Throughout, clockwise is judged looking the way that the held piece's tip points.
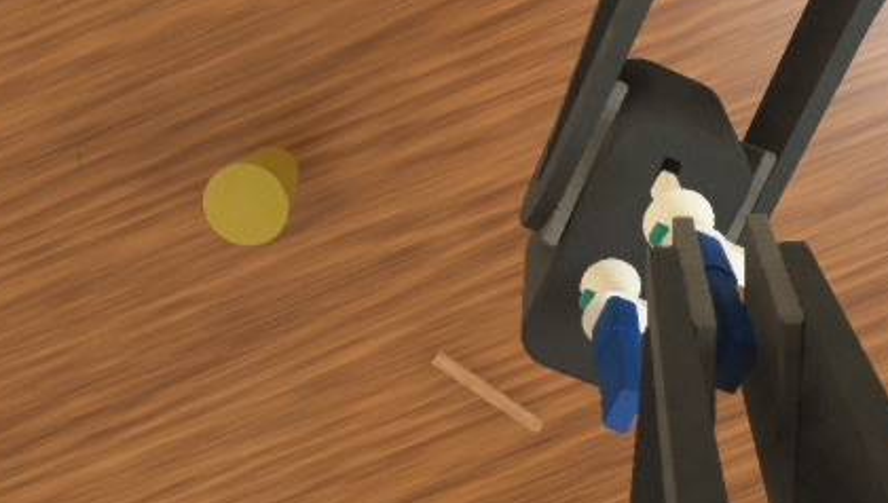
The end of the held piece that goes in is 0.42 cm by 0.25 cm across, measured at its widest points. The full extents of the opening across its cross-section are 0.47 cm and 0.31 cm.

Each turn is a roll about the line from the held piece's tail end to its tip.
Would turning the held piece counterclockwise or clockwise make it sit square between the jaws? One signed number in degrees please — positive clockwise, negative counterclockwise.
-30
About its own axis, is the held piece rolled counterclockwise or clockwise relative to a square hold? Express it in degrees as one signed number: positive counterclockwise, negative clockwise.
-30
